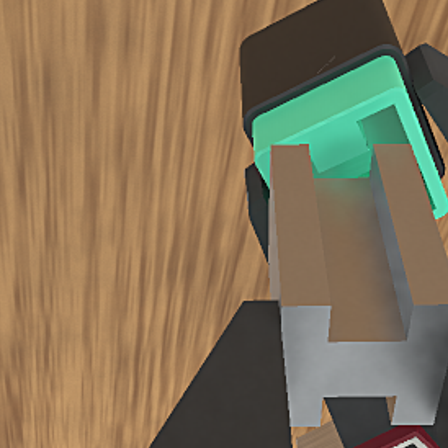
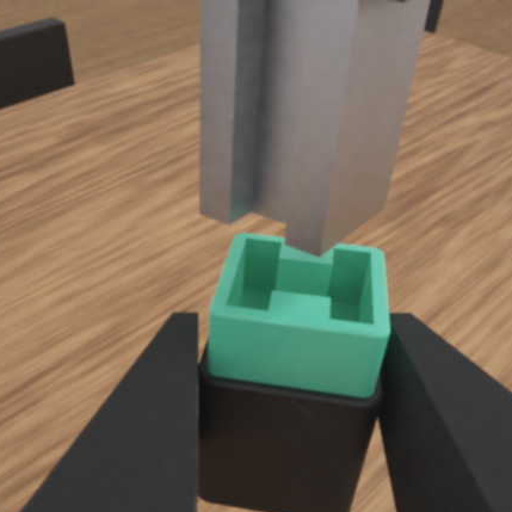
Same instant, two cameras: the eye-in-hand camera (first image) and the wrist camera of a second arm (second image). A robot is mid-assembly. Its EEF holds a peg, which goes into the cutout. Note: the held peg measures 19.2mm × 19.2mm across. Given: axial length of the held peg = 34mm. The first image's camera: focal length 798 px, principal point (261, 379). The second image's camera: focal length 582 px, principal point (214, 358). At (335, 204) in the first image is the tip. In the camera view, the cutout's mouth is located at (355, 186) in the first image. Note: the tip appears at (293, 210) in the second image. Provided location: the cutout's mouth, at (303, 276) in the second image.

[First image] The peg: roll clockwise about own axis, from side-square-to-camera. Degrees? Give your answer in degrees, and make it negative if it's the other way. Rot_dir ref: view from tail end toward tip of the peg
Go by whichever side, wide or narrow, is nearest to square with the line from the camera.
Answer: 12.3
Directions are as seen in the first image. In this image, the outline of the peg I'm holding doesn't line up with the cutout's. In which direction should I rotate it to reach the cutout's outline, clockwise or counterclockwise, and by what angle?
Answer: Counterclockwise, 26.9°.
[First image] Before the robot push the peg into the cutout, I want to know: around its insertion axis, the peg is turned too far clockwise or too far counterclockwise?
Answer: Too far clockwise
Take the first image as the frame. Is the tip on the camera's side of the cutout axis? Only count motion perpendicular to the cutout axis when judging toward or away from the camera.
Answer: yes
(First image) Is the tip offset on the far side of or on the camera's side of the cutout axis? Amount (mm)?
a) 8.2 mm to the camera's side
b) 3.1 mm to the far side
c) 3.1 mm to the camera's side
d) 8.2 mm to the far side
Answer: c
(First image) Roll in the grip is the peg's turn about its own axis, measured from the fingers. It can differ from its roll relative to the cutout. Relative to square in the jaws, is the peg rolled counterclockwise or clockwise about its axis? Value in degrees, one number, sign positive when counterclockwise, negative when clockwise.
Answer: 0.0
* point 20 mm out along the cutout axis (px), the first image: (373, 265)
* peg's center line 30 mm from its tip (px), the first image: (359, 345)
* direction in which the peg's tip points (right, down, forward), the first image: [-0.03, -0.71, 0.71]
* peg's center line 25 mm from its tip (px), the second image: (316, 8)
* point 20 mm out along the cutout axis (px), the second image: (324, 138)
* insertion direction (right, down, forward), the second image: [-0.03, 0.77, 0.63]
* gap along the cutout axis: 8.3 mm
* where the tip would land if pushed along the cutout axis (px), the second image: (287, 262)
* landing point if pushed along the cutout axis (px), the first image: (329, 174)
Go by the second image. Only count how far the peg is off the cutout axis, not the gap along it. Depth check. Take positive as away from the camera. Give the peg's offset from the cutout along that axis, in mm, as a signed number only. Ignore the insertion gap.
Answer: +3.8
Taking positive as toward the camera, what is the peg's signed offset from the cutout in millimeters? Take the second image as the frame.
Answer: -3.8 mm
